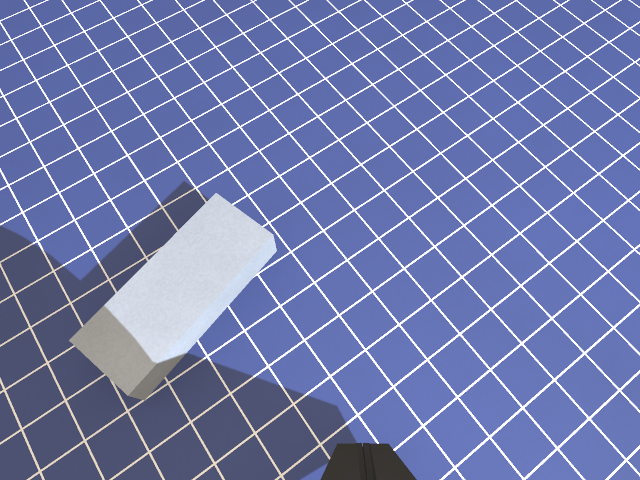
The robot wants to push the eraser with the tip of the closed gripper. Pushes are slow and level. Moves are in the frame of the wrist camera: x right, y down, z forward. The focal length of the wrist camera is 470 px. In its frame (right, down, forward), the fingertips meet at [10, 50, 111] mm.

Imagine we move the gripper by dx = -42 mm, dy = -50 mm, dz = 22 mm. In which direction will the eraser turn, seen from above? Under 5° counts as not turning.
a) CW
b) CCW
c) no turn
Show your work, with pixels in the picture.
The push goes from [361, 451] to [208, 238].
In the picture, it goes mostly up.
The center of mass is at [182, 291].
The push's line passes right of the center of mass.
Pushing up, right of the center of mass, turns it counterclockwise.
Answer: b

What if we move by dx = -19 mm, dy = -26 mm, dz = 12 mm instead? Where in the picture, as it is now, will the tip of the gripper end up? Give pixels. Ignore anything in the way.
[285, 330]

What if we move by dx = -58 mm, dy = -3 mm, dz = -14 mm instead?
[85, 466]

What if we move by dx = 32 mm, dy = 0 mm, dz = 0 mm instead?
[497, 451]
